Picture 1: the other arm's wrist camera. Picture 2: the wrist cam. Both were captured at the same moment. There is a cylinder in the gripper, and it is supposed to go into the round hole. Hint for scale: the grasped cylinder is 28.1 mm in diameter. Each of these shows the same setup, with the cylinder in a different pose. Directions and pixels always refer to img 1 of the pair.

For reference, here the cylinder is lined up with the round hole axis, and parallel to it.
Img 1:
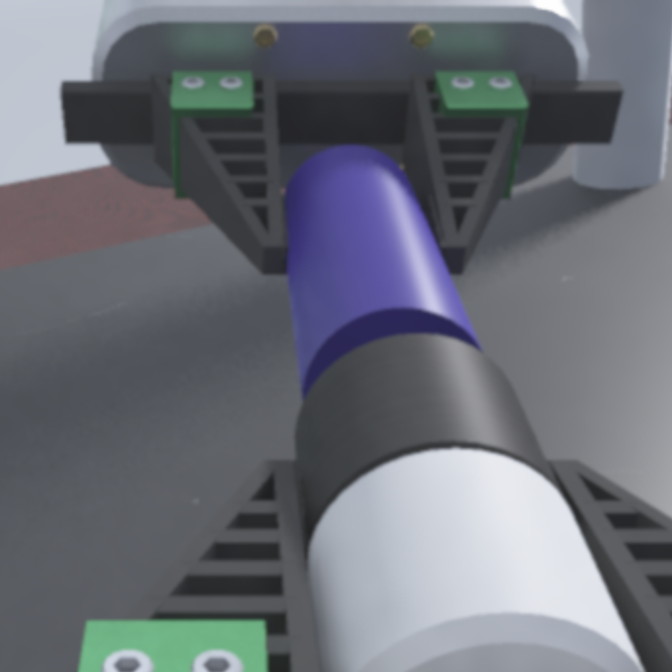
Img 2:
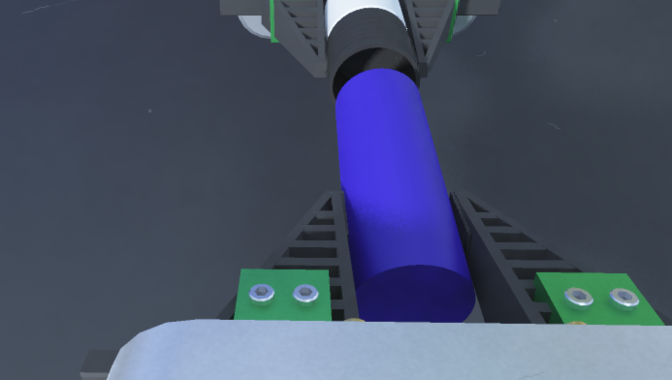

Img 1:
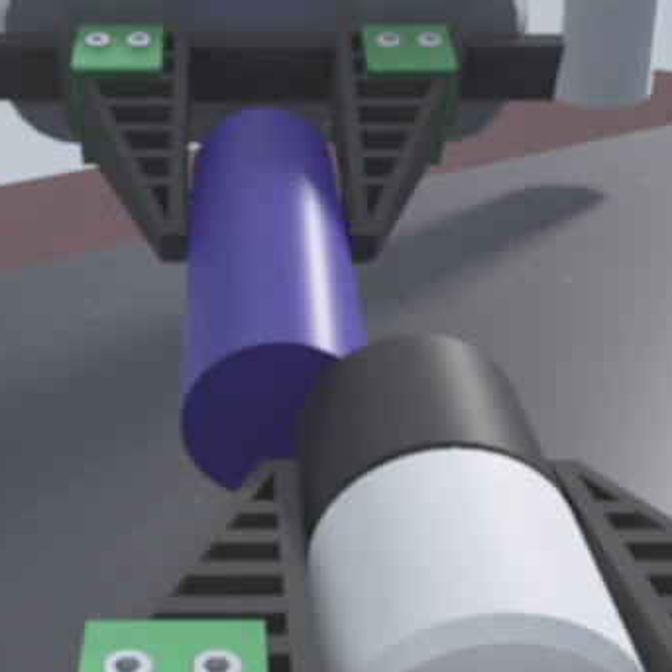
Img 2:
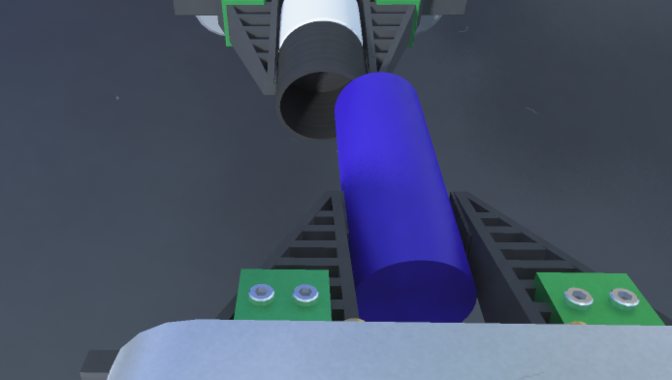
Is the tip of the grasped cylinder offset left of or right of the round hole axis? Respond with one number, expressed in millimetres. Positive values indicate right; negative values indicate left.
-17.5
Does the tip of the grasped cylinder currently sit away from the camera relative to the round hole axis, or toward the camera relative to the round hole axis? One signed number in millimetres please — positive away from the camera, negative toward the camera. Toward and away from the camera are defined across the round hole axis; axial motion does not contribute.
-4.3
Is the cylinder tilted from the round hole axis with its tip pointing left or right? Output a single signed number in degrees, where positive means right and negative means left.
-1
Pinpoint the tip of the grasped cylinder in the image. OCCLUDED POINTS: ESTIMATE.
(278, 425)

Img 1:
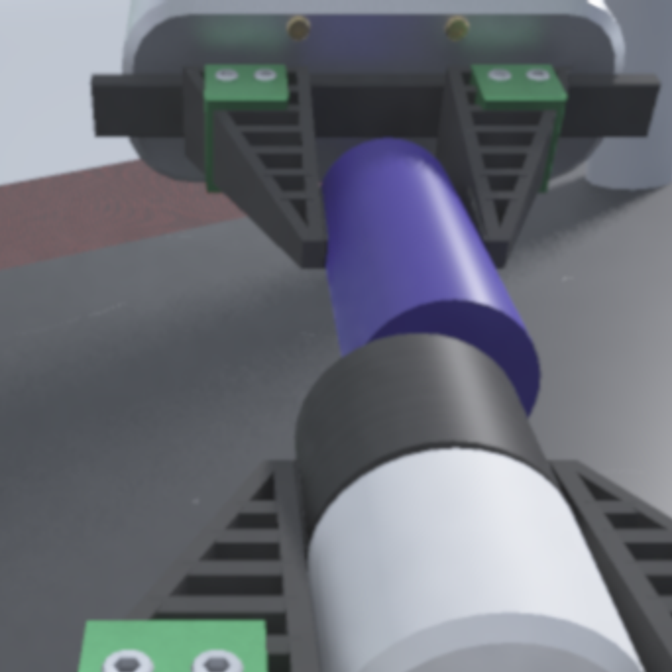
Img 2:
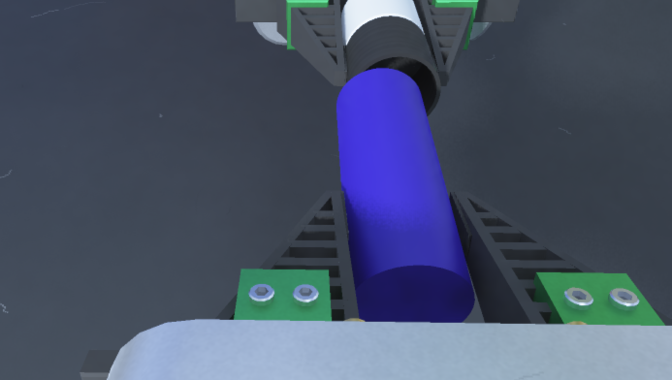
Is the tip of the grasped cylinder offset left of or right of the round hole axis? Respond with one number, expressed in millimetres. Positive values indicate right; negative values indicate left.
7.1
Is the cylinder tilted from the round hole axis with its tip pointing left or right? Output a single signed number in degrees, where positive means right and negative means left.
0
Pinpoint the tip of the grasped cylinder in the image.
(444, 387)

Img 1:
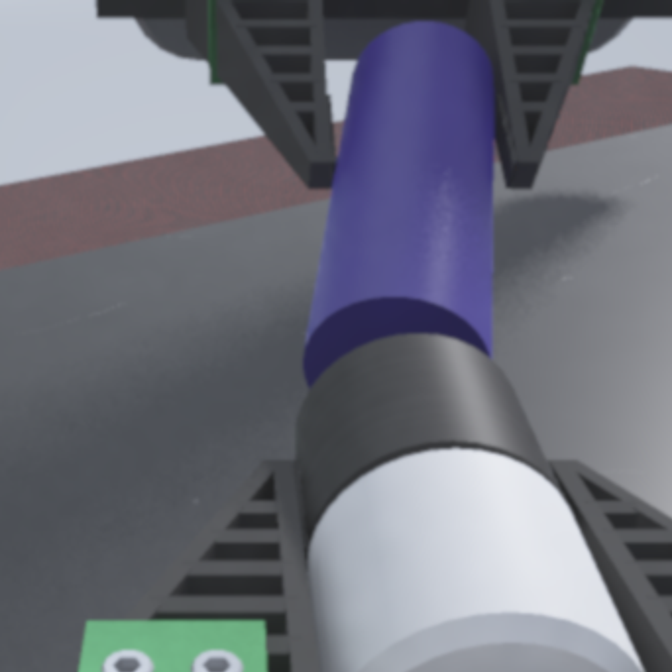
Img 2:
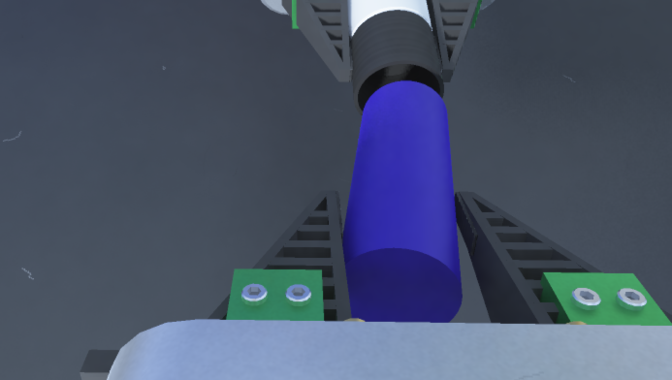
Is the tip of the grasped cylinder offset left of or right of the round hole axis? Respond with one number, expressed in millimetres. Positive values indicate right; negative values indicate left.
0.9
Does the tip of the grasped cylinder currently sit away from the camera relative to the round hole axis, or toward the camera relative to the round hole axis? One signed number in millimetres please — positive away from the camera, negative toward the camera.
-2.9
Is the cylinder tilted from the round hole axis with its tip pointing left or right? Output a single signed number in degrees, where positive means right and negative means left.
-14
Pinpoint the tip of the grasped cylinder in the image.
(395, 370)
